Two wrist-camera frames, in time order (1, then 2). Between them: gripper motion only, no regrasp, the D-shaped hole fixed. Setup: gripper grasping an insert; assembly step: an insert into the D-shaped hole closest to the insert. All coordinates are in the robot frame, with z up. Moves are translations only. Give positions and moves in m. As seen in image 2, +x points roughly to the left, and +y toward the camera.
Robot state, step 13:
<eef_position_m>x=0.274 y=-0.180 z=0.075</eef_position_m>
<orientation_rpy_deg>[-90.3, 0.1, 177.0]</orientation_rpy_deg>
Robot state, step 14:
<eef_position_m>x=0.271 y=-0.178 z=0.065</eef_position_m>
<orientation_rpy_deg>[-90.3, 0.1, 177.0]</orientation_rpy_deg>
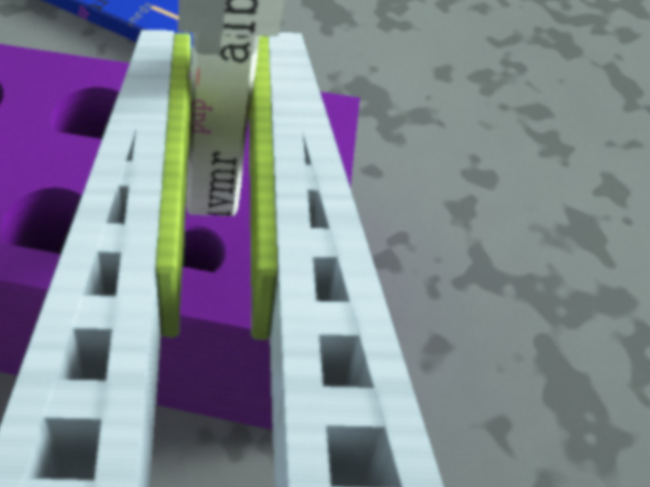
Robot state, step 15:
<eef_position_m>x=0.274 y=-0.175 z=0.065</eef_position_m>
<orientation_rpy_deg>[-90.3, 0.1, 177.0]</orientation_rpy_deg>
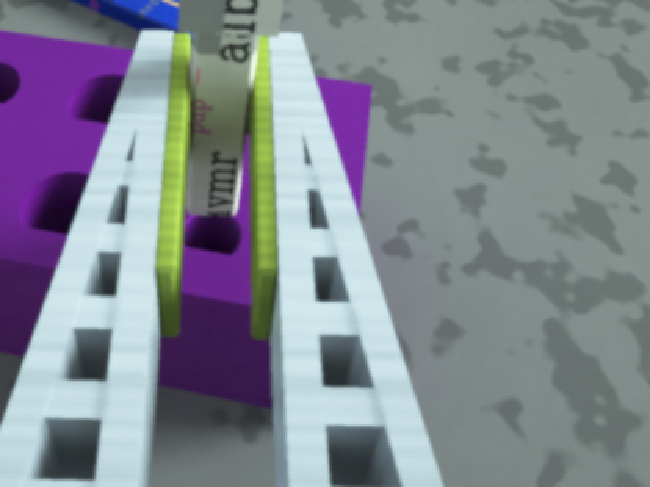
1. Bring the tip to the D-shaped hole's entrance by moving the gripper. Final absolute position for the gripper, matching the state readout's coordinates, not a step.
x=0.274 y=-0.175 z=0.057
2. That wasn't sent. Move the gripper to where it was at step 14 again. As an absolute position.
x=0.271 y=-0.178 z=0.065
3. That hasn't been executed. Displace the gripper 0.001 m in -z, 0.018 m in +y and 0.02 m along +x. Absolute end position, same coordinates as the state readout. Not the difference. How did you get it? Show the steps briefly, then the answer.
Now at x=0.274 y=-0.175 z=0.065
Move by x=0.020 y=0.018 z=-0.001
x: 0.274 + 0.020 = 0.294
y: -0.175 + 0.018 = -0.157
z: 0.065 - 0.001 = 0.064
=> x=0.294 y=-0.157 z=0.064
